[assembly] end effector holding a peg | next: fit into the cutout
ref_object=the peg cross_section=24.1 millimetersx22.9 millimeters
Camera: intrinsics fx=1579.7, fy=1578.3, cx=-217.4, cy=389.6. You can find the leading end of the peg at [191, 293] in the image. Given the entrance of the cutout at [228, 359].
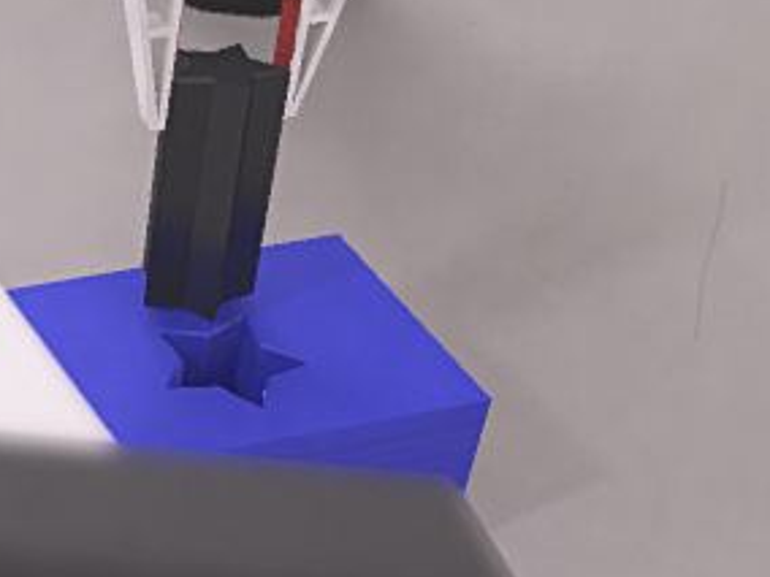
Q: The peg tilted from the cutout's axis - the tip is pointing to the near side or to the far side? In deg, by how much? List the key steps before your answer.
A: If it were straight, the peg would be seen about 55° from end-on
It's seen about 58° from end-on
Its rear end leans 58 - 55 = 3° to the far side, so its tip points to the near side
So: near side, 3°

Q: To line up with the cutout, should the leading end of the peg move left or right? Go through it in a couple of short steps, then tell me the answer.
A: Tip at [191, 293], cutout at [228, 359]
Gap along the axis ≈ 1.6 mm
Pushed straight in, it lands at [190, 299]
Its miss has a component of 46.0 px left
Scale that way ≈ 4.99 px/mm
Offset = 46.0 / 4.99 = 9.2 mm
So: right

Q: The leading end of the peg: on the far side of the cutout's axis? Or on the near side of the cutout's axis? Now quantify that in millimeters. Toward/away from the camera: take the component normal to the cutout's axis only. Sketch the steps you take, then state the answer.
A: Tip at [191, 293], cutout at [228, 359]
Gap along the axis ≈ 1.6 mm
Pushed straight in, it lands at [190, 299]
Its miss has a component of 54.8 px to the far side
Scale that way ≈ 2.82 px/mm
Offset = 54.8 / 2.82 = 19.4 mm
So: far side, 19.4 mm
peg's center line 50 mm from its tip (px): [222, 74]
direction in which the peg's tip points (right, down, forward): [0.03, 0.81, 0.59]
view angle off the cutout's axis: 53°
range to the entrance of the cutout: 33.1 cm
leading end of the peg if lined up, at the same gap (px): [229, 352]
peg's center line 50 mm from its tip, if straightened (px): [220, 79]
